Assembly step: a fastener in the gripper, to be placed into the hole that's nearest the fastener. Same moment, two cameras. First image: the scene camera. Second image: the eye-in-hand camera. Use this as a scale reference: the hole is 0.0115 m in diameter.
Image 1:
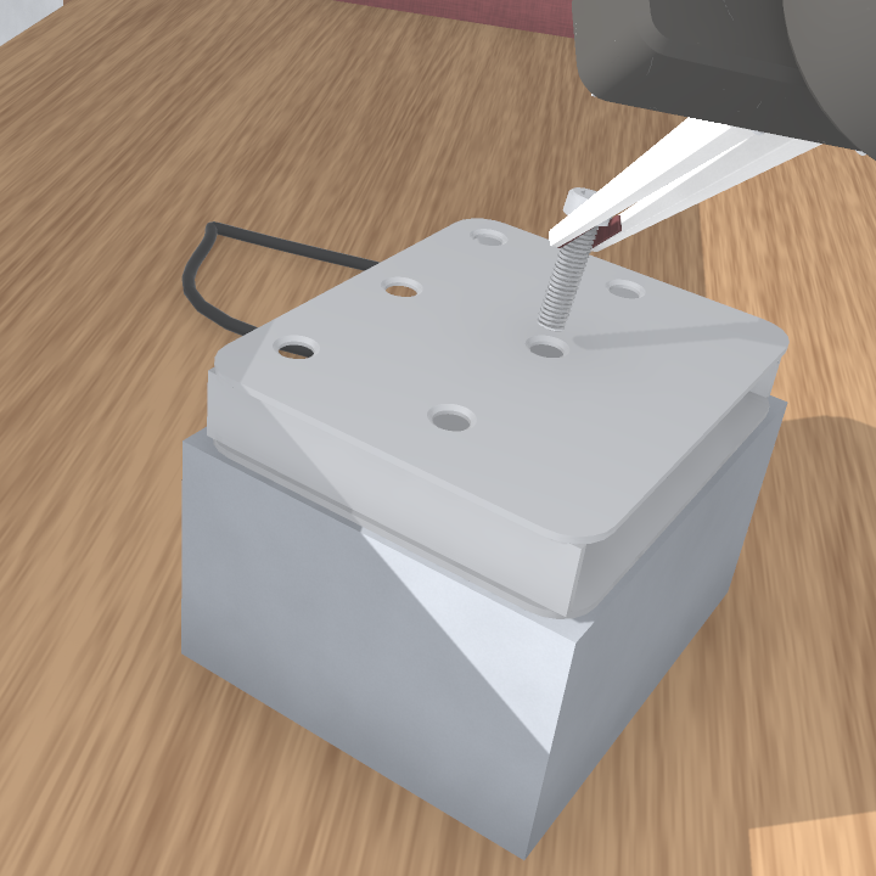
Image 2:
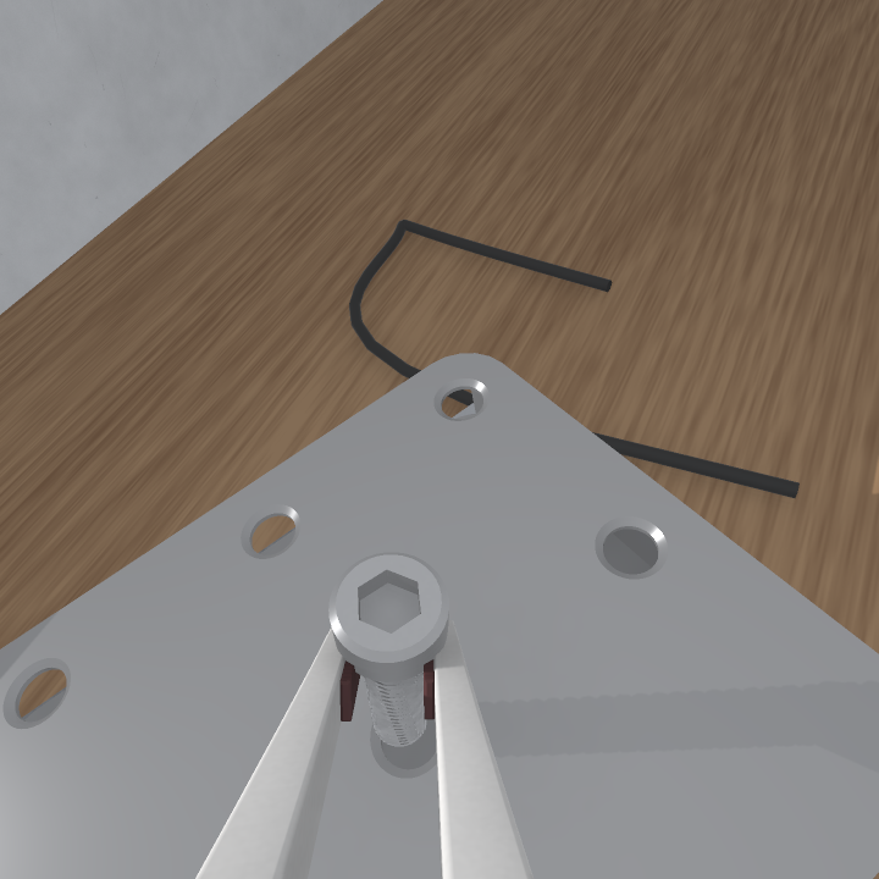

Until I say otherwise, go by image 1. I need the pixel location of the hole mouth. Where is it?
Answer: (547, 346)
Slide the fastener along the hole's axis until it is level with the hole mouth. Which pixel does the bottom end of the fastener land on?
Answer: (546, 345)
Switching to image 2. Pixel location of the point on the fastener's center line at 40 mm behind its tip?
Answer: (390, 618)
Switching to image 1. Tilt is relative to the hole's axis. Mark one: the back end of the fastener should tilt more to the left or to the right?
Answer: left
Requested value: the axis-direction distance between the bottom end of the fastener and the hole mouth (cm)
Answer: 0.75 cm
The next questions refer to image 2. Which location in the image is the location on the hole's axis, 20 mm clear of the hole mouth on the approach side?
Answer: (383, 703)
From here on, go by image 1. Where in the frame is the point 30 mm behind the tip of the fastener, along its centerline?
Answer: (578, 240)
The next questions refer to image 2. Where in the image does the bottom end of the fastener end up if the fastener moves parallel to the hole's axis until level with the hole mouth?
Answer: (408, 729)
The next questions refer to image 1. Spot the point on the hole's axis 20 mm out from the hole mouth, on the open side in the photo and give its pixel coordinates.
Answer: (557, 292)
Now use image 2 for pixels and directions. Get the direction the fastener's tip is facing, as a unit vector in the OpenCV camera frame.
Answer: [-0.01, 0.66, 0.75]
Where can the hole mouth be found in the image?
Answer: (408, 734)
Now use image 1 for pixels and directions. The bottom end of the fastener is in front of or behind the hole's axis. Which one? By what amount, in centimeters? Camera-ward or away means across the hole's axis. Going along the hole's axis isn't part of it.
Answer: Behind, 0.07 cm
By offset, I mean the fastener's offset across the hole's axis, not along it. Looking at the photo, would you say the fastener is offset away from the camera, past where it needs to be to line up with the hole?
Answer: Yes
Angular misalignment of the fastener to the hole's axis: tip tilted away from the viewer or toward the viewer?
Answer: Toward
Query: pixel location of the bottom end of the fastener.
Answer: (550, 325)
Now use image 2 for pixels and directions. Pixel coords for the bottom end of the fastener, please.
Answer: (400, 719)
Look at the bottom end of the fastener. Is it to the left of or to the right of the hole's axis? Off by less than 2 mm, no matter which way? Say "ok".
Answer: ok
